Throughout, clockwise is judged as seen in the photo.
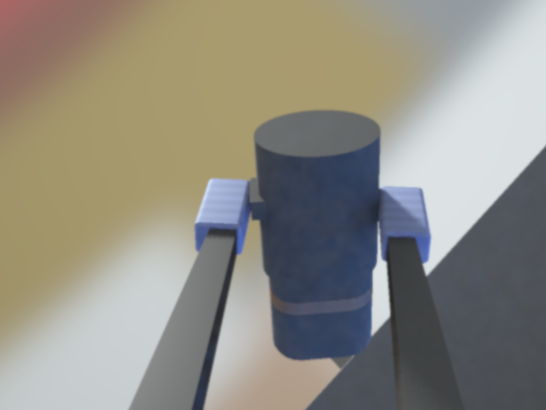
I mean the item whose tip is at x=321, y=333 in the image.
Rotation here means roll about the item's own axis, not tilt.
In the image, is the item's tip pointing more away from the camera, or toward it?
Away
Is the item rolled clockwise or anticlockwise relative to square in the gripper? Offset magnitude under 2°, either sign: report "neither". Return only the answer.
Anticlockwise
